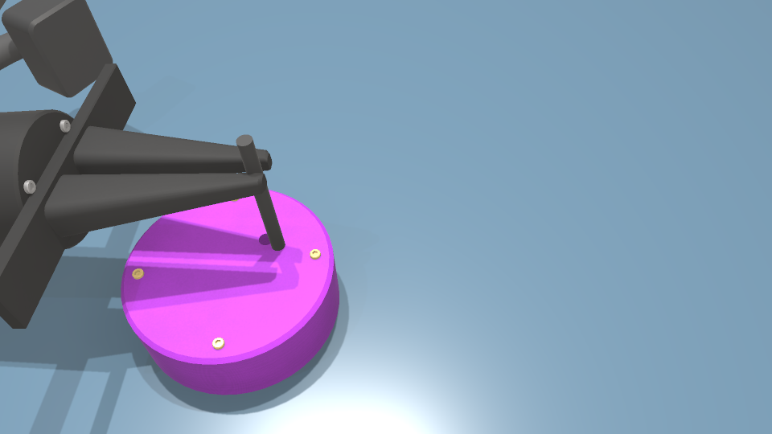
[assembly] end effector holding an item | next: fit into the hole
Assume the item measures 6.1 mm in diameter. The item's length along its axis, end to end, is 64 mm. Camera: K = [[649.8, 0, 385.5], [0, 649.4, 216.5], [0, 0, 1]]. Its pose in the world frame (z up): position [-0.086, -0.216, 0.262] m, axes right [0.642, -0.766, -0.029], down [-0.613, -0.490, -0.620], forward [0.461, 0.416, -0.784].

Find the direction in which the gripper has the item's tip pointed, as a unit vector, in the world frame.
[0.01, -0.04, -1.00]
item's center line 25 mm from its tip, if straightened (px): [268, 209]
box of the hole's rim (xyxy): [258, 233, 273, 245]
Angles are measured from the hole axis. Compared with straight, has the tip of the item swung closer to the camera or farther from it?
closer
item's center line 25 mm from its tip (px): [266, 208]
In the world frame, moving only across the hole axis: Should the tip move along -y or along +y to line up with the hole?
+y
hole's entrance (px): [266, 239]
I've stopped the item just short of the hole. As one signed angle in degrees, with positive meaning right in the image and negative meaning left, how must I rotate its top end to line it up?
1.7°
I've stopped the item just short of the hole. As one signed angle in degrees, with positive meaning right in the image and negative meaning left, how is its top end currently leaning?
-1.7°
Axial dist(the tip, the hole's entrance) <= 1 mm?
yes
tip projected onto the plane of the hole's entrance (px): [278, 245]
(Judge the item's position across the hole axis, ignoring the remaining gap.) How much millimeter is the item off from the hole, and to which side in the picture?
4.5 mm to the right
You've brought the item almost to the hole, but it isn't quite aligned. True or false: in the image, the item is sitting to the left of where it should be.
False
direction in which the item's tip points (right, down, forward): [0.07, 0.63, 0.77]
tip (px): [278, 245]
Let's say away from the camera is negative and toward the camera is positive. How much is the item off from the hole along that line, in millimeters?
+5.3 mm
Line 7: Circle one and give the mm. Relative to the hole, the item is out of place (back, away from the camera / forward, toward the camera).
Forward, toward the camera, 5.3 mm
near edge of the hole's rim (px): [267, 244]
